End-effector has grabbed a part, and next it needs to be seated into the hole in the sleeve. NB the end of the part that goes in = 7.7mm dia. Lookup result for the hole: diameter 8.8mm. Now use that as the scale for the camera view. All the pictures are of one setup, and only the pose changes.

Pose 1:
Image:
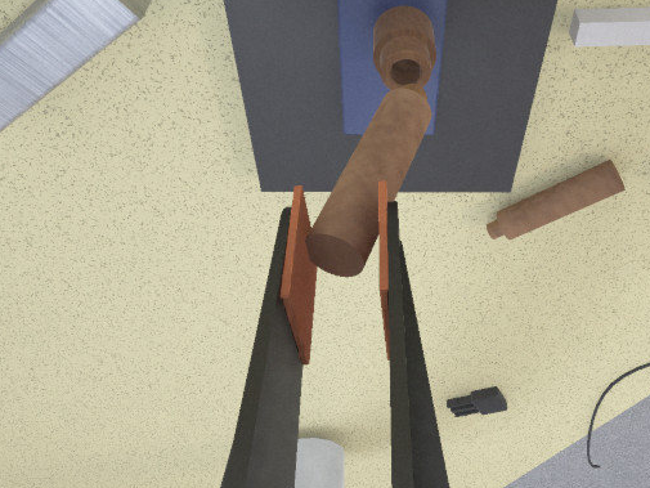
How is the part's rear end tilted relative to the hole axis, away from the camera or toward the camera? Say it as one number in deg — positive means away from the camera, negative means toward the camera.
-2

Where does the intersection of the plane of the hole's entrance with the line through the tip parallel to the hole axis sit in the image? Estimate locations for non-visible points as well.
(412, 72)

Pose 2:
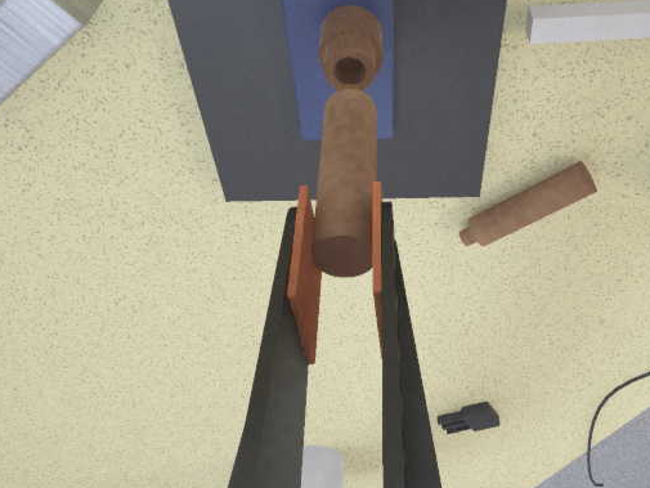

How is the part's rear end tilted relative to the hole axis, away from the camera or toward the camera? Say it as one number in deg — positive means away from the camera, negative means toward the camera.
0

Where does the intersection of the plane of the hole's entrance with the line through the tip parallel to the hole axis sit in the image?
(351, 83)

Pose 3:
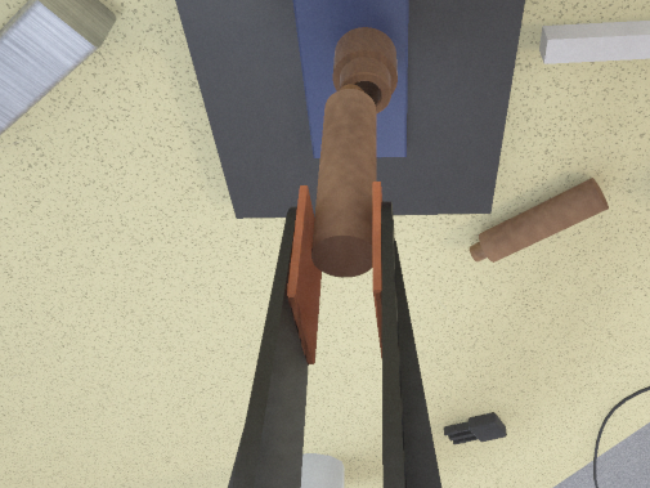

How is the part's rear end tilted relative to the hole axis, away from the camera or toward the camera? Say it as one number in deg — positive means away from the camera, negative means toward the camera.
0

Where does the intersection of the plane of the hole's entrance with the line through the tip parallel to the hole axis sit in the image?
(351, 95)
